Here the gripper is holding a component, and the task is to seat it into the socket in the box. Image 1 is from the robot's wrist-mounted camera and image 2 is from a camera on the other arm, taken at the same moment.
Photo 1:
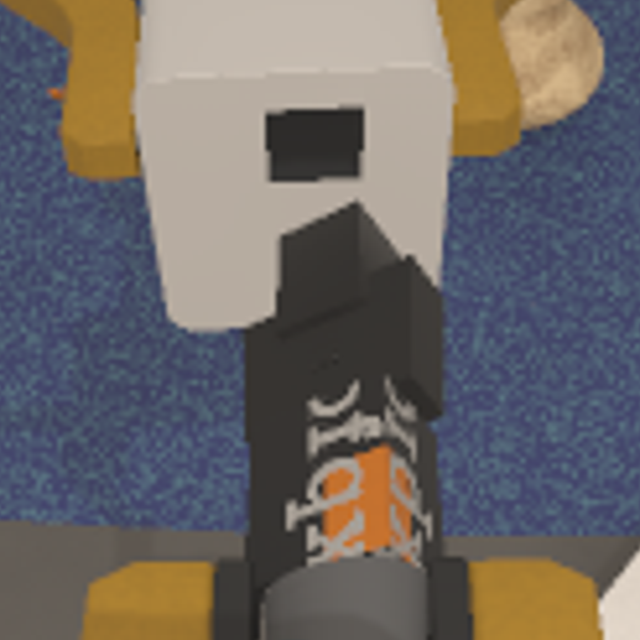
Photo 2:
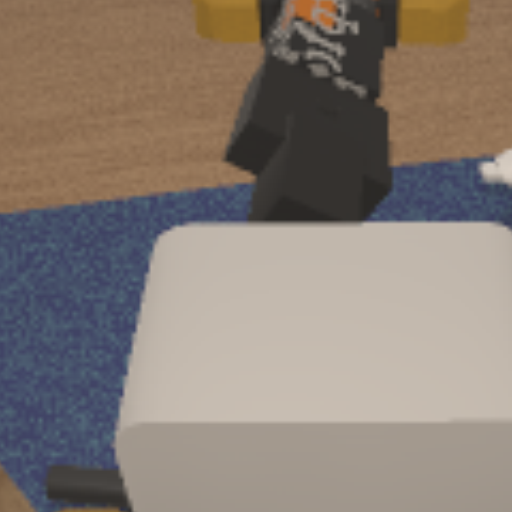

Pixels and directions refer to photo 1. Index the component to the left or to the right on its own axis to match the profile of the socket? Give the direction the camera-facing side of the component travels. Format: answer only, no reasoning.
right
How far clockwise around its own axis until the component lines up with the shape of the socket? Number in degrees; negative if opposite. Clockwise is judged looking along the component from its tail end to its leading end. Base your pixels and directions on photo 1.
30.5
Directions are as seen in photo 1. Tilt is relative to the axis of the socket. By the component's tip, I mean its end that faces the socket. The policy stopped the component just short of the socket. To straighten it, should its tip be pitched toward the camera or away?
Its tip should be pitched toward the camera.
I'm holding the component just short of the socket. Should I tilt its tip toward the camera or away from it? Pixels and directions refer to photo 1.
Toward the camera.
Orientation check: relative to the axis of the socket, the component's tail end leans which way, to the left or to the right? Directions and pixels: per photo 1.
left
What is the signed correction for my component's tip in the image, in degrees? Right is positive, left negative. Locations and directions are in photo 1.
-3.0°
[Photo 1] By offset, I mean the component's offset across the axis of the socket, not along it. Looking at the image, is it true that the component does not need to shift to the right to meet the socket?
Yes
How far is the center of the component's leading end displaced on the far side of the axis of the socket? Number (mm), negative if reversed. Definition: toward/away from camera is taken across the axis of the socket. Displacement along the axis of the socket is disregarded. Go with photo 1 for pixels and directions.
2
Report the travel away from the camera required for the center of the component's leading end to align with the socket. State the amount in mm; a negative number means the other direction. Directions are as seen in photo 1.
-2
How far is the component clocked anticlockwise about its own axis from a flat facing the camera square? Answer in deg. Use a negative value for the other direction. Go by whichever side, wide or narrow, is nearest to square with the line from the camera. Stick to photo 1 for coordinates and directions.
30.3
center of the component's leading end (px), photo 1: (342, 245)
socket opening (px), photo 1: (314, 146)
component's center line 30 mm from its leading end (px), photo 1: (346, 581)
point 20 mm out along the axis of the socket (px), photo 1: (329, 338)
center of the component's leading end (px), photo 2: (300, 236)
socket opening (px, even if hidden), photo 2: (317, 305)
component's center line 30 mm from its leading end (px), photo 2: (325, 27)
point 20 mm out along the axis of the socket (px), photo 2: (321, 144)
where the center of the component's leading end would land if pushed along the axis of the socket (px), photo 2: (296, 322)
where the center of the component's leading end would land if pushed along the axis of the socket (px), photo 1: (334, 160)
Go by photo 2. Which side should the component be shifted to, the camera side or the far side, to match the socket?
The camera side, 2 mm.
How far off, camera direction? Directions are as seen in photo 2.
2 mm too far from the camera.
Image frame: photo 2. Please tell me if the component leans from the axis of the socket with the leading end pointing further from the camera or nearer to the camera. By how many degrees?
further, 5.4°
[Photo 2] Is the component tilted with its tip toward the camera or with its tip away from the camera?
It's tilted 5.4° with its tip away from the camera.
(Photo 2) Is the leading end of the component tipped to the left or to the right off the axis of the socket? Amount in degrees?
left, 3.0°
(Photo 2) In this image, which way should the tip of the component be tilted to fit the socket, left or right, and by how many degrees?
Right, 3.0 degrees
